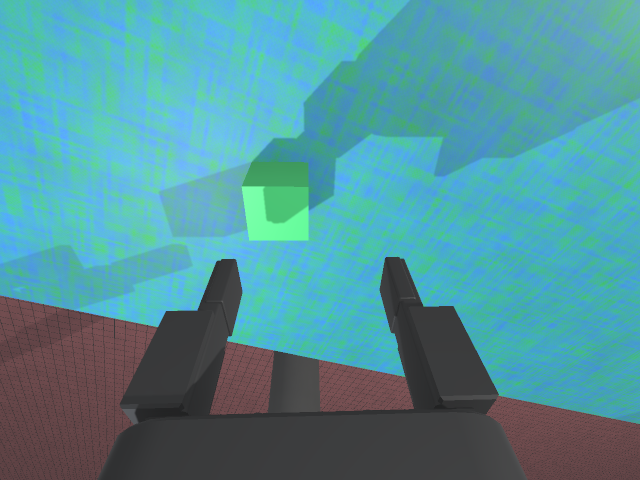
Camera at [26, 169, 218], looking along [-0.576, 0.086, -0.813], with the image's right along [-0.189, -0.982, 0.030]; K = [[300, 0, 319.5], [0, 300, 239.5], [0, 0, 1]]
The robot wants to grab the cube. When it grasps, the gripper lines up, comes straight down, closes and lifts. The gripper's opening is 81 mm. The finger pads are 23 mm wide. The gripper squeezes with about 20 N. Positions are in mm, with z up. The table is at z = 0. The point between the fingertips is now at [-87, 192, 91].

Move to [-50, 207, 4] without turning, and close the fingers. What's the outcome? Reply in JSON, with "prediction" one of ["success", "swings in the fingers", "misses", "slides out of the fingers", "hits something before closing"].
{"prediction": "success"}

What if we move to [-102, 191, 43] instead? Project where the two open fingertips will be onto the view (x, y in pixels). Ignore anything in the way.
[259, 246] and [370, 245]

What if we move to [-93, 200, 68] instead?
[237, 260] and [362, 259]

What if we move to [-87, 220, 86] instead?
[195, 278] and [332, 276]

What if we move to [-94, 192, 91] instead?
[243, 284] and [382, 282]

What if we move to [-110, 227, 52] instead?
[212, 270] and [324, 269]

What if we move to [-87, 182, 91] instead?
[256, 273] and [398, 271]

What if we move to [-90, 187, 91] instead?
[249, 278] and [389, 276]

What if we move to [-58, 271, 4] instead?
[148, 188] and [255, 188]
